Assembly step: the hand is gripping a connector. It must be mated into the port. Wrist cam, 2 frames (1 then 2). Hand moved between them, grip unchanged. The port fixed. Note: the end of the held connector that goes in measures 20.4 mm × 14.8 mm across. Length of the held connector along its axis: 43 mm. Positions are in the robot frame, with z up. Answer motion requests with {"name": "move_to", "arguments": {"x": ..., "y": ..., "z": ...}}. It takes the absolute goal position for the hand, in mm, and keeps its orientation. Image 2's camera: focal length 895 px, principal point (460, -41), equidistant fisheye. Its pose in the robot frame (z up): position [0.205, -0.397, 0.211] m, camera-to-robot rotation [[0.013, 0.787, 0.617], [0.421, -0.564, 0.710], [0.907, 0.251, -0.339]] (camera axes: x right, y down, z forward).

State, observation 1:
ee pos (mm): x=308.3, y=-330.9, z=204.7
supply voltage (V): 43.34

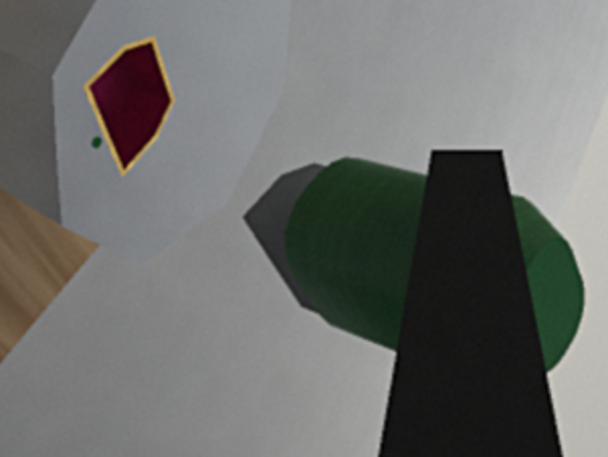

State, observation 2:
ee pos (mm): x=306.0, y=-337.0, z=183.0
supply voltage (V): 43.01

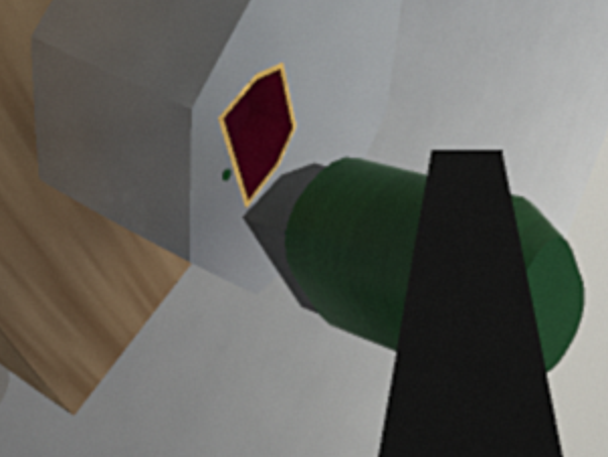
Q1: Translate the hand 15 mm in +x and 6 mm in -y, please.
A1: {"name": "move_to", "arguments": {"x": 321.0, "y": -343.0, "z": 183.0}}
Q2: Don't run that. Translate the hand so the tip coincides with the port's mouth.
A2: {"name": "move_to", "arguments": {"x": 302.7, "y": -325.1, "z": 168.5}}
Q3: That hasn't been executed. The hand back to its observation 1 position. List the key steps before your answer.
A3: Now at x=306.0, y=-337.0, z=183.0
Move by x=2.3, y=6.1, z=21.7
x: 306.0 + 2.3 = 308.3
y: -337.0 + 6.1 = -330.9
z: 183.0 + 21.7 = 204.7
So: {"name": "move_to", "arguments": {"x": 308.3, "y": -330.9, "z": 204.7}}
